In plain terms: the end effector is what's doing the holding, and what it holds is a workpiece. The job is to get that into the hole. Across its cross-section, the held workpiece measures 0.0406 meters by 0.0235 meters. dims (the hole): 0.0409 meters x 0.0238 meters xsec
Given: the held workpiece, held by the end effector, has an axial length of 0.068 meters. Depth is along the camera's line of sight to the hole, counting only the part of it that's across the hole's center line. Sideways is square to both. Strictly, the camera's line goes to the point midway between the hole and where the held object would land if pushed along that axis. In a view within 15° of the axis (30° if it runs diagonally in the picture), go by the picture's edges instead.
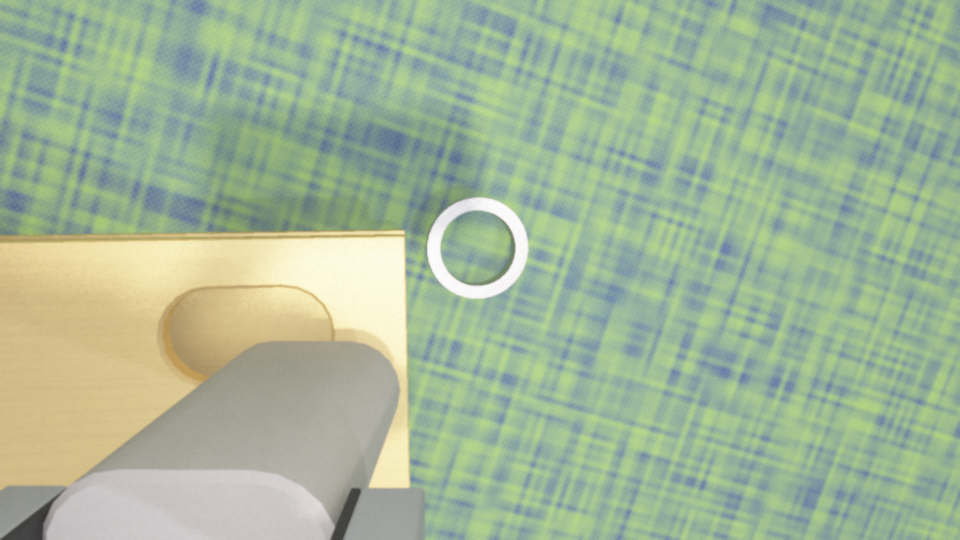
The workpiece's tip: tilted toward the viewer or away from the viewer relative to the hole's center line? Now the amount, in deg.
toward, 5°

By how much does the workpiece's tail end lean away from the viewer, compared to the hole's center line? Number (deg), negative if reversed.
5

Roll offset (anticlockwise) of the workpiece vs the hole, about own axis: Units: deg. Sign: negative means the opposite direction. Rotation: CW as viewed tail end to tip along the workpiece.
0

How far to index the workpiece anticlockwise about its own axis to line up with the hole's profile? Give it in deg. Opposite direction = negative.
0

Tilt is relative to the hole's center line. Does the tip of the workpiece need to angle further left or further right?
Further left

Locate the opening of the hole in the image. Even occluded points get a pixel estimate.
[247, 336]

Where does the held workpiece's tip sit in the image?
[314, 388]

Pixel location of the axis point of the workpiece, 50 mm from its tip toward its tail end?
[236, 490]

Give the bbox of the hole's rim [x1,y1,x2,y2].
[161, 288, 330, 383]

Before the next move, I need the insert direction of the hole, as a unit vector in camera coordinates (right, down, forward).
[-0.13, -0.13, 0.98]

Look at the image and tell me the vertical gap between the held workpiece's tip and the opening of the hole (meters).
0.0131 m

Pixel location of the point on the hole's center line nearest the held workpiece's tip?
[235, 349]

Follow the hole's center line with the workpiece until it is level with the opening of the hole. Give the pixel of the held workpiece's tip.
[320, 372]
